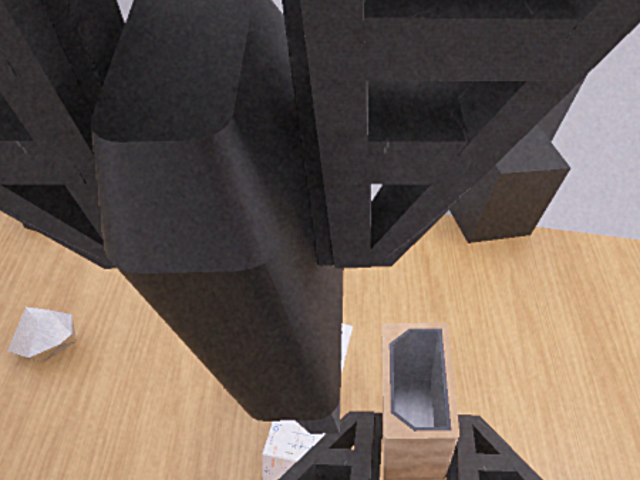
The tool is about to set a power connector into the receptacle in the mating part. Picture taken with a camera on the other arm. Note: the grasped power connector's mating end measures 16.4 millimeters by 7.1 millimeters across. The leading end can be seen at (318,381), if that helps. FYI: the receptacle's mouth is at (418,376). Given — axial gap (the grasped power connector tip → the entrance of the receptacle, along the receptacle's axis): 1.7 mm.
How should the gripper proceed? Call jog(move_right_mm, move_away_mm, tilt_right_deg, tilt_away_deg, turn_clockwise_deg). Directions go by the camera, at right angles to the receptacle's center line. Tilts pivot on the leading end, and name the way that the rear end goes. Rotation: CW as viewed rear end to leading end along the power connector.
jog(15.4, 0.8, 2, 7, 0)

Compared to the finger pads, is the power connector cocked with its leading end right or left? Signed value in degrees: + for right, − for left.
1.8
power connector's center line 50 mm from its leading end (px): (198,86)
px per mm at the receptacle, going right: 6.3
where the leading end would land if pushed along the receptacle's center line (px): (319,386)
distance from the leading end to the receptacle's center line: 15.5 mm
